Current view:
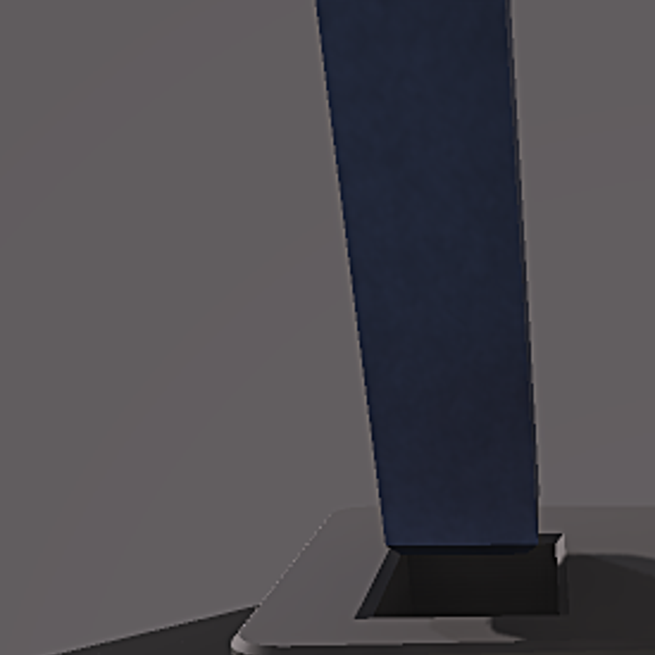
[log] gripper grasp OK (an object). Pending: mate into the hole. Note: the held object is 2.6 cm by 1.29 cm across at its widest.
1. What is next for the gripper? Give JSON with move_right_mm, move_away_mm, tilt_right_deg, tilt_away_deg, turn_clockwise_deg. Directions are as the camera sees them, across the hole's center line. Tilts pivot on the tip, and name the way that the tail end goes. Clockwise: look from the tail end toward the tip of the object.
{"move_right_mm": -0.3, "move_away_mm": 0.0, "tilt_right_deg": 0, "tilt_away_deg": 0, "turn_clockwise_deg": 0}
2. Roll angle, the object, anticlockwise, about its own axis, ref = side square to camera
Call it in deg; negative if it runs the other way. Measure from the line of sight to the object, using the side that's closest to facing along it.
-4
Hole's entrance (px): (473, 570)
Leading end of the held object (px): (472, 524)
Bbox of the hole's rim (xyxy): [366, 535, 559, 615]
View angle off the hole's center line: 76°
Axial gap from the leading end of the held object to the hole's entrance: 4.4 mm
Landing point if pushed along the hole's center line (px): (476, 570)
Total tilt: 0°
